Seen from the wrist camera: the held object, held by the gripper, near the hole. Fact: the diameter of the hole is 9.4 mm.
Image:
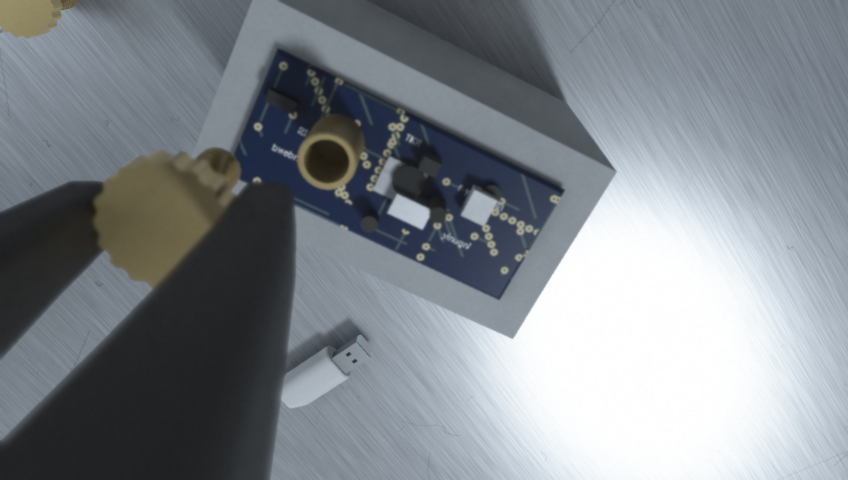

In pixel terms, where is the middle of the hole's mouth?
(326, 161)
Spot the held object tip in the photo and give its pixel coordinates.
(218, 169)
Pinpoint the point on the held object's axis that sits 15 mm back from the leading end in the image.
(191, 197)
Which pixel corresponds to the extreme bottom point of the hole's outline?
(327, 183)
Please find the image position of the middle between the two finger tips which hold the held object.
(183, 208)
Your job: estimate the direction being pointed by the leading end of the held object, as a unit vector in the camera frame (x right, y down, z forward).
[0.02, -0.37, 0.93]
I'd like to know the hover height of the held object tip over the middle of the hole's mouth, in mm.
24.5
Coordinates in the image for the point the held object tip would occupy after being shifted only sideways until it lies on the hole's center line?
(306, 200)
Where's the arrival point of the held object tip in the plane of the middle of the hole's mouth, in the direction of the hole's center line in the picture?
(252, 134)
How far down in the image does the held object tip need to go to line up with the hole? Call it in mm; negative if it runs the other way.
5.6
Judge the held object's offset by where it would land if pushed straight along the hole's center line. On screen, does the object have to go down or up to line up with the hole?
Down
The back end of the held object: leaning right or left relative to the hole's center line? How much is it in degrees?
0.0 degrees
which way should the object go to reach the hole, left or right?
right
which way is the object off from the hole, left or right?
left
